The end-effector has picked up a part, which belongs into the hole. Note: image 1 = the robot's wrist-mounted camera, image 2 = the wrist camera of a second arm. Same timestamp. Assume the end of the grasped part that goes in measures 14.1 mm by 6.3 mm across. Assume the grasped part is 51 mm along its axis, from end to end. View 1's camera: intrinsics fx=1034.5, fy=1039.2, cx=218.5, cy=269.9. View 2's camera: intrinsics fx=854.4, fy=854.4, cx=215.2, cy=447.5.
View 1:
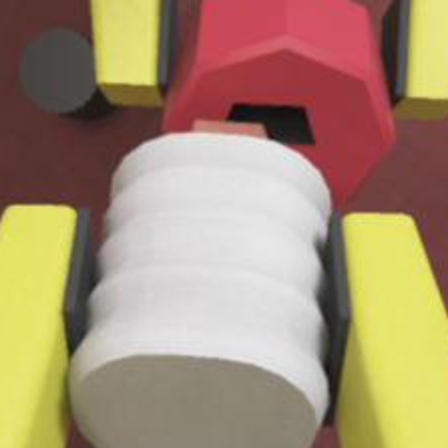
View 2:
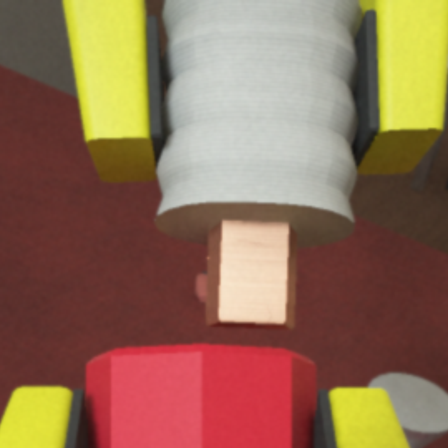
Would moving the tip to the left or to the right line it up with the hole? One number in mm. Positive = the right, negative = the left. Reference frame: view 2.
-5.9
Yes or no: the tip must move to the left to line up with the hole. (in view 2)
Yes
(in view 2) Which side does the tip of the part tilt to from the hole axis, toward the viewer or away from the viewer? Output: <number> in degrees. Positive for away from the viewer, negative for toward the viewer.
-1
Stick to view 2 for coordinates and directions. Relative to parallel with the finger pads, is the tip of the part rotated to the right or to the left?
Left
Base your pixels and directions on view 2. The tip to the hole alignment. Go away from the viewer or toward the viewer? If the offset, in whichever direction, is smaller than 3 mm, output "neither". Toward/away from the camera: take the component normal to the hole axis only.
neither
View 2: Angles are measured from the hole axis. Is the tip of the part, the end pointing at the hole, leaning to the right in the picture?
No
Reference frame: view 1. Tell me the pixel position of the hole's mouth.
x=267, y=124
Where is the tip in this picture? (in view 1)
x=228, y=138
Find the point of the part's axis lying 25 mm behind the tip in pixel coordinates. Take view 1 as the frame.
x=214, y=257
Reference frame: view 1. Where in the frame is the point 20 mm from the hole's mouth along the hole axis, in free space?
x=265, y=212
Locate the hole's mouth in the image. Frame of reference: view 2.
x=212, y=355
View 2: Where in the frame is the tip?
x=250, y=325
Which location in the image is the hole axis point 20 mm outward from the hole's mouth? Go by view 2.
x=212, y=226
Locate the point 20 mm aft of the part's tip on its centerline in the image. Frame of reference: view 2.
x=255, y=196
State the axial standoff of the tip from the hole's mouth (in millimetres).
4.6
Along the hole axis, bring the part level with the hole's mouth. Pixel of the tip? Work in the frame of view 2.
x=250, y=354
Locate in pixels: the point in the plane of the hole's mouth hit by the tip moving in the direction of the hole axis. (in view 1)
x=229, y=119
